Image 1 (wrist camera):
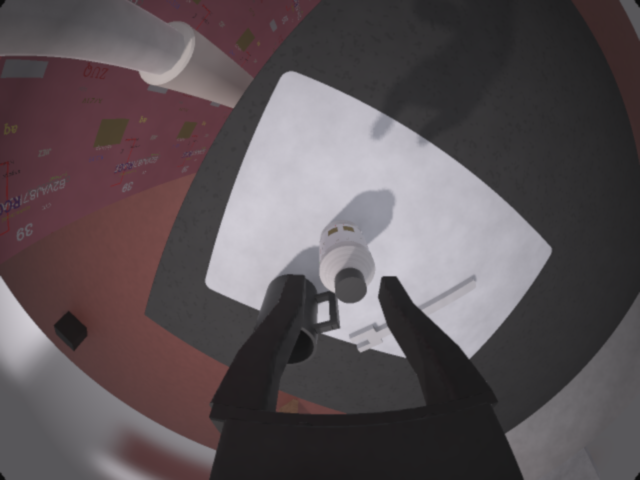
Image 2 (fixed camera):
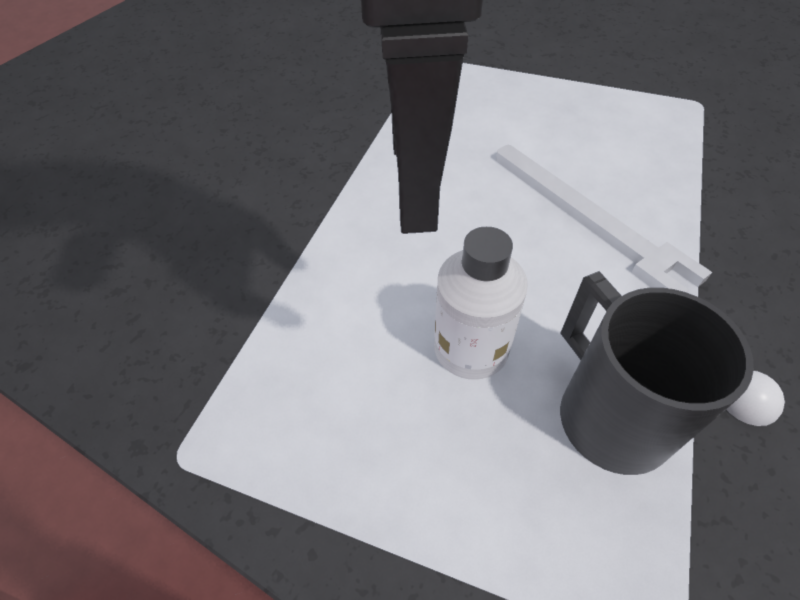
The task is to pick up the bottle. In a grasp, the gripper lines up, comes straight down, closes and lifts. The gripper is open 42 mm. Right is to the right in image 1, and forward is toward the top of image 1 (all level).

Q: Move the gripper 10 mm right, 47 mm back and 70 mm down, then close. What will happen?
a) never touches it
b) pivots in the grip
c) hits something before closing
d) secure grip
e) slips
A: d
